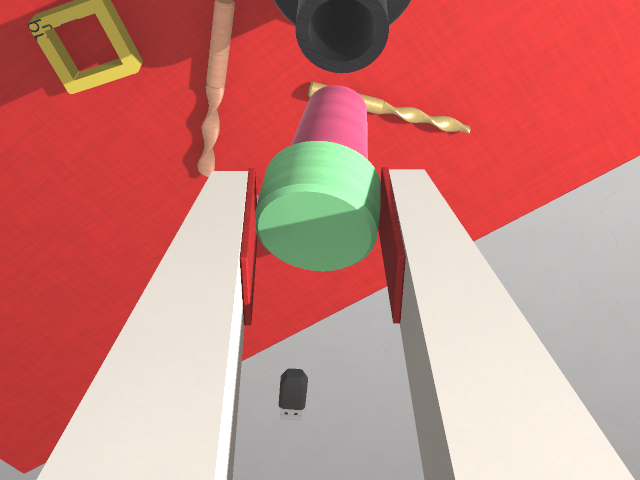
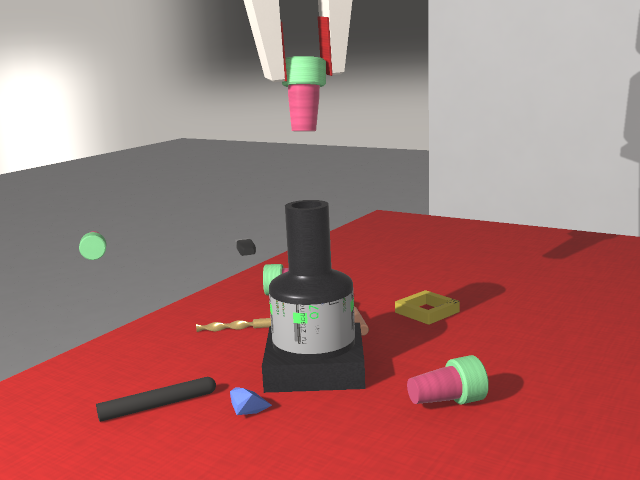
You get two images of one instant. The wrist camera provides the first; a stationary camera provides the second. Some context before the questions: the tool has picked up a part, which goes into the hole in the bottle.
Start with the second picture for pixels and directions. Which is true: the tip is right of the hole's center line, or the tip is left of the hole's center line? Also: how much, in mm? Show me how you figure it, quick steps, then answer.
Tip at (303, 130), hole at (306, 204)
Gap along the axis ≈ 39.5 mm
Pushed straight in, it lands at (307, 204)
Its miss has a component of 1.1 px right
Scale that way ≈ 1.85 px/mm
Offset = 1.1 / 1.85 = 0.6 mm
=> right, 0.6 mm
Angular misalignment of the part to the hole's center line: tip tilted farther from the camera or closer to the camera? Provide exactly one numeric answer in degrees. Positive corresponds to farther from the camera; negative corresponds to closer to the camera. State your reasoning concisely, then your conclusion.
If it were straight, the part would be seen about 83° from end-on
It's seen about 93° from end-on
Its rear end leans 93 - 83 = 10° farther from the camera, so its tip points closer to the camera
=> -10
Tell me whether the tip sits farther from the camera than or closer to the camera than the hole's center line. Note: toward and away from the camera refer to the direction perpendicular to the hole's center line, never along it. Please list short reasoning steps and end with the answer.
The second picture: tip at (303, 130), hole at (306, 204)
The first picture: tip at (337, 110), hole at (342, 30)
Let g be the gap along the axis, d the offset away from the second picture's camera, and s the offset to the right in the second picture
s ≈ 0.6 mm
In the second picture it looks 38.7 mm out along the axis: 0.97 g + 0.23 d = 38.7
In the first picture it looks 16.5 mm out along the axis: 0.4 g + 0.87 d - 0.3 s = 16.5
Solving: g = 39.7 mm, d = 0.9 mm
=> farther
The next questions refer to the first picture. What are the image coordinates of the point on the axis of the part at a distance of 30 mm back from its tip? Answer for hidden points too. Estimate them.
(319, 207)
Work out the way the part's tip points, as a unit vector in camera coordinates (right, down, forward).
[0.13, -0.72, 0.68]
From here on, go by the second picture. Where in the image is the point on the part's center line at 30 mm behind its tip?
(303, 72)
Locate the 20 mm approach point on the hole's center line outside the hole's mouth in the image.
(304, 168)
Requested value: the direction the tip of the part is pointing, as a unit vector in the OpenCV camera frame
[0.00, 0.99, 0.11]
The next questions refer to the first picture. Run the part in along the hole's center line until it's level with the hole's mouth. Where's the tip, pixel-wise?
(338, 33)
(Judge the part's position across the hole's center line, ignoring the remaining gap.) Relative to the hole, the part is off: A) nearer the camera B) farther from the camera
B
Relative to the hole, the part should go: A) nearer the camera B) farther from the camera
A
